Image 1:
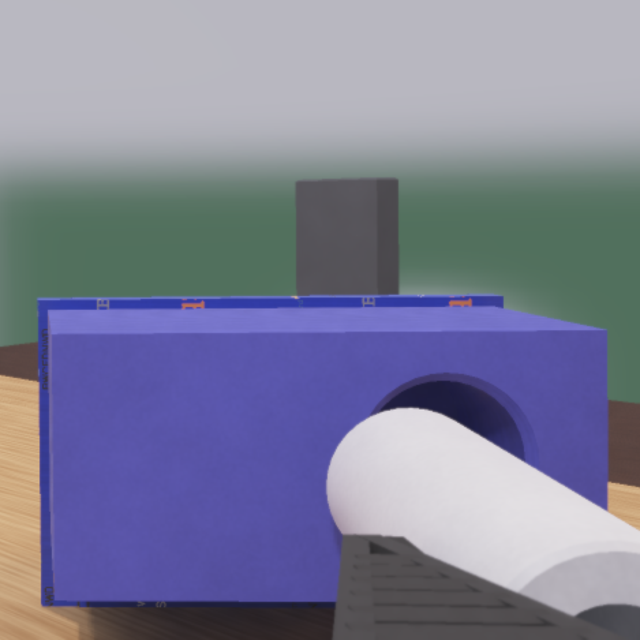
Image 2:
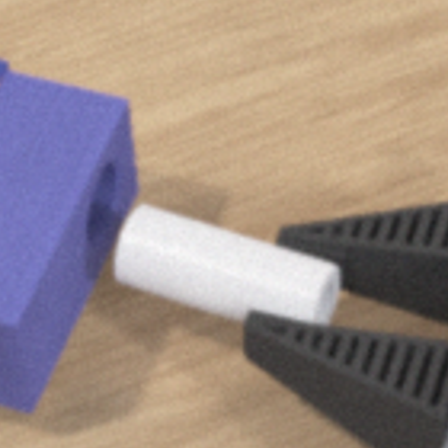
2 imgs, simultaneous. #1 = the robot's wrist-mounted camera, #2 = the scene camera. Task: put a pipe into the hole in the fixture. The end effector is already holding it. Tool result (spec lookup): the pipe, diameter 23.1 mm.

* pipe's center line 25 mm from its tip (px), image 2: (212, 269)
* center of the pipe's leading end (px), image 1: (409, 488)
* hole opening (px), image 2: (104, 205)
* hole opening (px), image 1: (447, 462)

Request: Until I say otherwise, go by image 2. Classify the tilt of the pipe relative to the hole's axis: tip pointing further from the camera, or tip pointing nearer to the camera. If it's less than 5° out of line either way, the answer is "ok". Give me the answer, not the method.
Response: ok
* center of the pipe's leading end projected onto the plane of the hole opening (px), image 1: (379, 466)
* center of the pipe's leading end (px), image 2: (132, 243)

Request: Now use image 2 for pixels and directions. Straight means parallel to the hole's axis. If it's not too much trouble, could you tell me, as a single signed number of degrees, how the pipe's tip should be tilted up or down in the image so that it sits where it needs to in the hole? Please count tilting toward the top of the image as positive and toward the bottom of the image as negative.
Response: -3°

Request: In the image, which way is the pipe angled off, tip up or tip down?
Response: Tip up
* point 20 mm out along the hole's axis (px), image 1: (507, 499)
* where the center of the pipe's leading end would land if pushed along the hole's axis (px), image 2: (91, 233)

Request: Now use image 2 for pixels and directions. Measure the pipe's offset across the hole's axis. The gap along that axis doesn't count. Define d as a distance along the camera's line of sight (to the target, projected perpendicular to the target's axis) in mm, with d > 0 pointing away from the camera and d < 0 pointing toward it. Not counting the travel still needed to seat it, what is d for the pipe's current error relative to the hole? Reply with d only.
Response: -5.5

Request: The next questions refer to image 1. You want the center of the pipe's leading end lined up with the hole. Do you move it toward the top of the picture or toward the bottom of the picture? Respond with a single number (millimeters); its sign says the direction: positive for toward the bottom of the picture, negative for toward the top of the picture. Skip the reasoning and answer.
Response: -0.7

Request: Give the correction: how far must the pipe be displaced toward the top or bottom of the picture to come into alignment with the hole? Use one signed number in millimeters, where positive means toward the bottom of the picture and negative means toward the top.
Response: -0.7 mm
